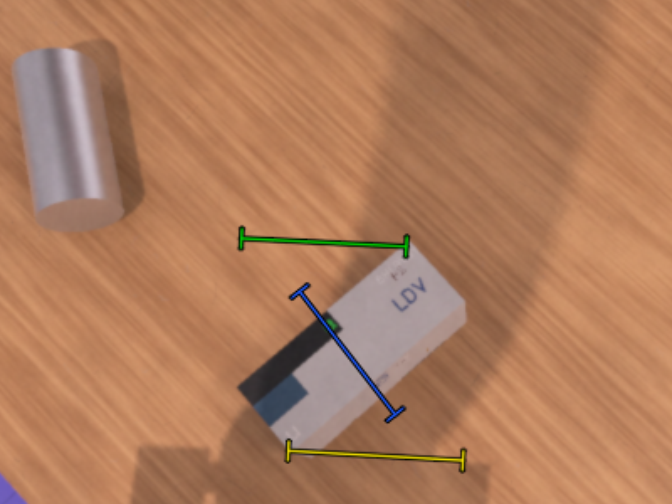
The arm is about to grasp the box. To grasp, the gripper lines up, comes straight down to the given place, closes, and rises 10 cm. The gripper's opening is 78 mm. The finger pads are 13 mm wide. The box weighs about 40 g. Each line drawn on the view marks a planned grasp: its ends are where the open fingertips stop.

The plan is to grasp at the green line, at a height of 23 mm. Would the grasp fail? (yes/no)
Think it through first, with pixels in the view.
Open fingertips: (241, 238) and (406, 246)
Way in: a finger hits the box at (403, 245).
Answer: yes
